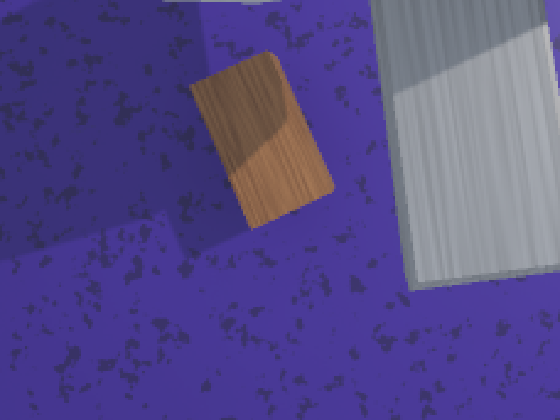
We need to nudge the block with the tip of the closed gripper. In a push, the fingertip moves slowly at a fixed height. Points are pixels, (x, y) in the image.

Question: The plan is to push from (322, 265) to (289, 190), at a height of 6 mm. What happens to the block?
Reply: It slides along with almost no turn.
